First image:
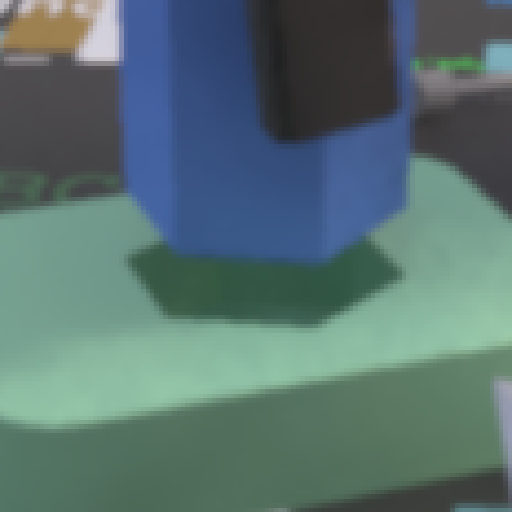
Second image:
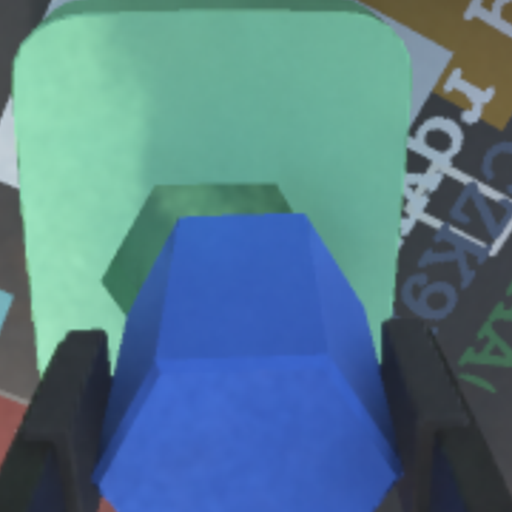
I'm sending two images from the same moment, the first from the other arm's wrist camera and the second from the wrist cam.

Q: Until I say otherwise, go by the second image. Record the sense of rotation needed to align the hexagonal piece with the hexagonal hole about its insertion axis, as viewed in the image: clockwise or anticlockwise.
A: clockwise
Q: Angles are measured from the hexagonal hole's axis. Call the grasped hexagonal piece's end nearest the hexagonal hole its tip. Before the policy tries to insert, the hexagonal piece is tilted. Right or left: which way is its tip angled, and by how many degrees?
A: Right, 3 degrees
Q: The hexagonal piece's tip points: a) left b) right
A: b
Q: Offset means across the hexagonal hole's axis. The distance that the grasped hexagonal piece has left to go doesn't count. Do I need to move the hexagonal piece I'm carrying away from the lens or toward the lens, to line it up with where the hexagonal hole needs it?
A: I need to move it toward the lens.
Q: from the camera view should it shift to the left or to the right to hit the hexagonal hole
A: to the left
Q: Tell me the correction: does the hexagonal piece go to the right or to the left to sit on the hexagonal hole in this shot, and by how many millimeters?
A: To the left, 4.7 millimeters
